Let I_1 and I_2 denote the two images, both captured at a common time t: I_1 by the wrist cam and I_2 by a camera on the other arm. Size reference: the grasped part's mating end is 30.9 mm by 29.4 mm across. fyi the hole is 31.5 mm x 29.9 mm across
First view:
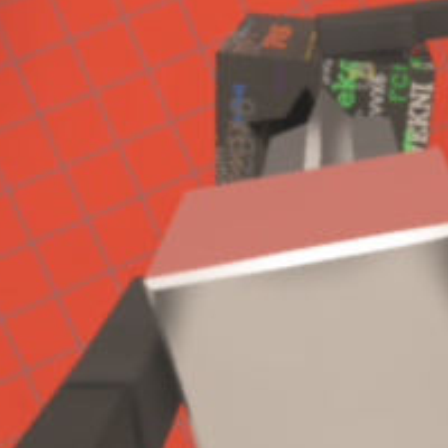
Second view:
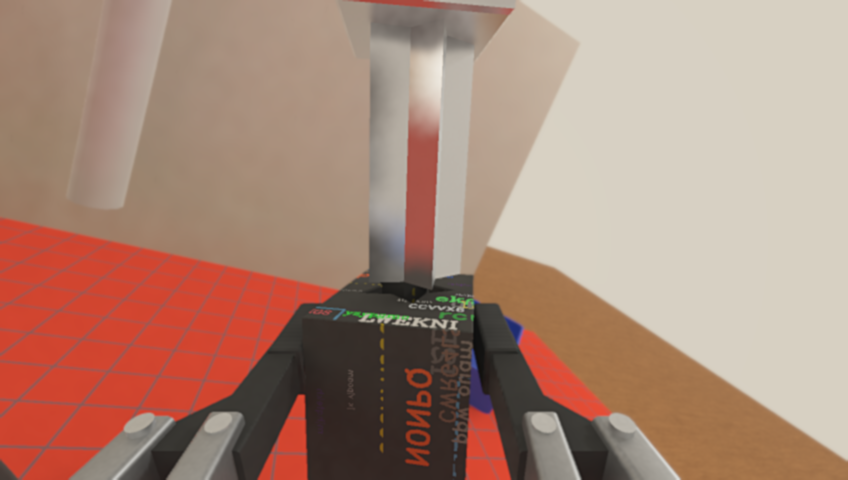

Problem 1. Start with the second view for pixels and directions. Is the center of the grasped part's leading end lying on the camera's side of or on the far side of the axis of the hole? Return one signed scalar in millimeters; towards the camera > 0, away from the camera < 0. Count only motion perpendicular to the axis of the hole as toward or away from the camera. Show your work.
The second view: tip at (411, 273), hole at (406, 286)
The first view: tip at (334, 145), hole at (304, 145)
Let g be the gap along the axis, d the offset away from the second view's camera, and s the offset to the right in the second view
s ≈ 1.5 mm
In the second view it looks 4.5 mm out along the axis: 0.96 g + 0.29 d = 4.5
In the first view it looks 7.5 mm across the axis (right is positive): -0.94 d - 0.35 s = 7.5
Solving: g = 7.3 mm, d = -8.5 mm
Answer: 8.5
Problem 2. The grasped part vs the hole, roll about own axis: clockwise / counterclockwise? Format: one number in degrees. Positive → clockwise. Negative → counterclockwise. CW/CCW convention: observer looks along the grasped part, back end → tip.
-14
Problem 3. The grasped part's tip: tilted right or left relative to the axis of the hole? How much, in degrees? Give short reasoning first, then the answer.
Tip at (411, 273)
50 mm back along its center line: (416, 112)
If it were straight, that would be at (414, 113)
The difference has a component of 2.1 px right
At about 3.32 px/mm, that's 2.1 / 3.32 = 0.6 mm
Its back end leans asin(0.6 / 50) = 1° that way, so its tip points left
Answer: left, 1°
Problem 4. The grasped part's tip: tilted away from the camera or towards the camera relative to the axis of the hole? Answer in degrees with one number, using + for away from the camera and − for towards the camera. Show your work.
Tip at (411, 273)
50 mm back along its center line: (416, 112)
If it were straight, that would be at (414, 113)
The difference has a component of 1.8 px towards the camera
At about 0.75 px/mm, that's 1.8 / 0.75 = 2.4 mm
Its back end leans asin(2.4 / 50) = 3° that way, so its tip points away from the camera
Answer: 3
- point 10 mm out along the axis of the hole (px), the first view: (301, 158)
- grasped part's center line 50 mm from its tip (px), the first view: (335, 228)
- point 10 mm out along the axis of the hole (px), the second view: (407, 259)
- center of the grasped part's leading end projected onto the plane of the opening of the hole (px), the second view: (410, 294)
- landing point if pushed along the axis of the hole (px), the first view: (335, 136)
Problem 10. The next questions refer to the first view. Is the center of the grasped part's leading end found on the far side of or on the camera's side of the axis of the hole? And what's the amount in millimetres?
camera's side, 3.9 mm
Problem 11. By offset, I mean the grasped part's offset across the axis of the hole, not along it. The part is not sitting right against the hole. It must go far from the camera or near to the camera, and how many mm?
Far from the camera, by 3.9 mm.
